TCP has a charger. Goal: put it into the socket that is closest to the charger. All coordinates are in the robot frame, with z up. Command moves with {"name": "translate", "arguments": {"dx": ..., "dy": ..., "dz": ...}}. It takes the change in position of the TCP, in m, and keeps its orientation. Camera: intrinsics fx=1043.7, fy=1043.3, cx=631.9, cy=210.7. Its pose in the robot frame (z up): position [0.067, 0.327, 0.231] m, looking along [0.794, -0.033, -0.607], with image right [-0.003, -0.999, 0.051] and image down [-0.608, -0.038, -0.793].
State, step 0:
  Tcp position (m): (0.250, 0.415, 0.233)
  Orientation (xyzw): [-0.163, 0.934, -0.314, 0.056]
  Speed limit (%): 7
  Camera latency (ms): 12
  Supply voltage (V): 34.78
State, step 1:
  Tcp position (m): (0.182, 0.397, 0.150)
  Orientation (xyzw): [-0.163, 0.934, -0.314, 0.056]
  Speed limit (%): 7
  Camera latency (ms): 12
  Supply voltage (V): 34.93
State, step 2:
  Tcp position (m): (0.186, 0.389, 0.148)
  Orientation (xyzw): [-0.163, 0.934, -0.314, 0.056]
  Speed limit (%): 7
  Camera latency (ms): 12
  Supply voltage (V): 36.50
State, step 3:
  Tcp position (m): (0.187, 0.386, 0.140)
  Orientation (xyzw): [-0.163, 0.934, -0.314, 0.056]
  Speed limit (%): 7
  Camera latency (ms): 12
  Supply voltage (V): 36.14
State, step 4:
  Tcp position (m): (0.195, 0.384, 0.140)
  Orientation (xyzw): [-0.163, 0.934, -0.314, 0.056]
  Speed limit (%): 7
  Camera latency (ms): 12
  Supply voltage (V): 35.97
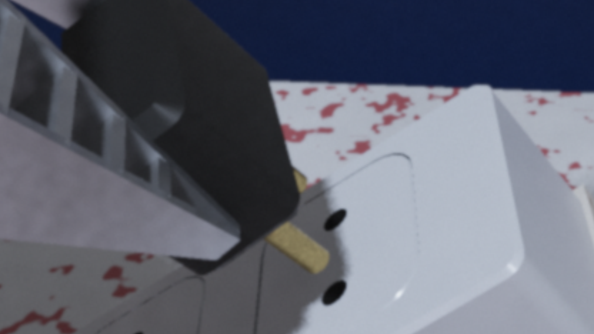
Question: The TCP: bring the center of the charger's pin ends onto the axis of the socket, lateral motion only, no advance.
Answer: {"name": "translate", "arguments": {"dx": -0.002, "dy": -0.001, "dz": 0.000}}

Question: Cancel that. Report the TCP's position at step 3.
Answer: (0.187, 0.386, 0.140)

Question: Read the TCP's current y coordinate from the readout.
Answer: 0.384
